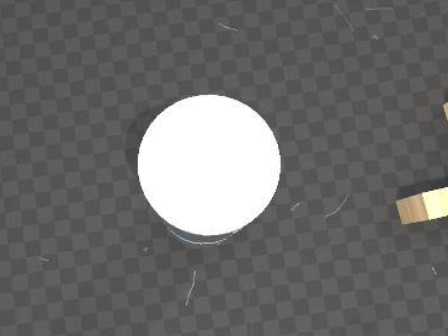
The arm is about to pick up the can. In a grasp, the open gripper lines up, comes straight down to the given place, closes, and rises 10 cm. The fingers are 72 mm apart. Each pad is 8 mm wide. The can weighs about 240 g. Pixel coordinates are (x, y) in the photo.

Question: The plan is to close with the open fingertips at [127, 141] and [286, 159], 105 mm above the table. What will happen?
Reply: It's held firmly, and lifts cleanly.
